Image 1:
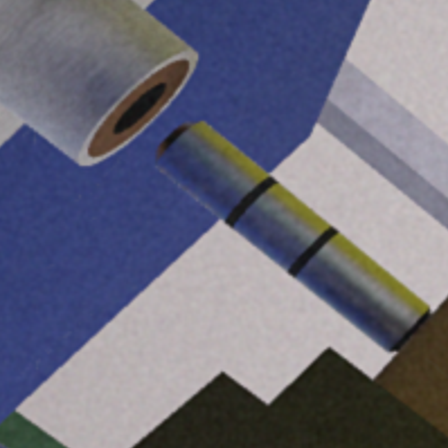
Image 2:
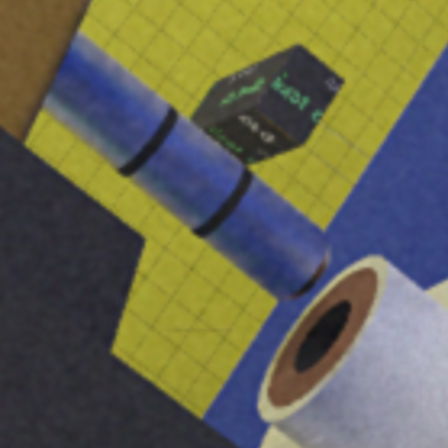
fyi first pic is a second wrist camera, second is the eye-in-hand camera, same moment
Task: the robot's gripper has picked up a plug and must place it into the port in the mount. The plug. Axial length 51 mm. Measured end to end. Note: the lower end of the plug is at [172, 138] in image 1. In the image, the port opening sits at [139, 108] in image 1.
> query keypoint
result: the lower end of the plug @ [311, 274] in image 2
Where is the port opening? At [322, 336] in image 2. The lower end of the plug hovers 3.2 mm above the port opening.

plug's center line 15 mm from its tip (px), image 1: [297, 239]
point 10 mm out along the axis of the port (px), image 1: [227, 177]
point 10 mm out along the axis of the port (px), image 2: [224, 259]
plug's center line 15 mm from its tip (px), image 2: [166, 156]
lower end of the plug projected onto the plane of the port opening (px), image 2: [342, 298]
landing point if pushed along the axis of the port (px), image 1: [144, 115]
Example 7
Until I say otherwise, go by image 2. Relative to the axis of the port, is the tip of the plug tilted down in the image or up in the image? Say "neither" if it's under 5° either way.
neither
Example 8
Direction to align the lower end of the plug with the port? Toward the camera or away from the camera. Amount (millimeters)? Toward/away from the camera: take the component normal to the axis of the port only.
1.7 mm toward
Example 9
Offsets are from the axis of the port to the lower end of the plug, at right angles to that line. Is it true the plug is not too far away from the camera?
No
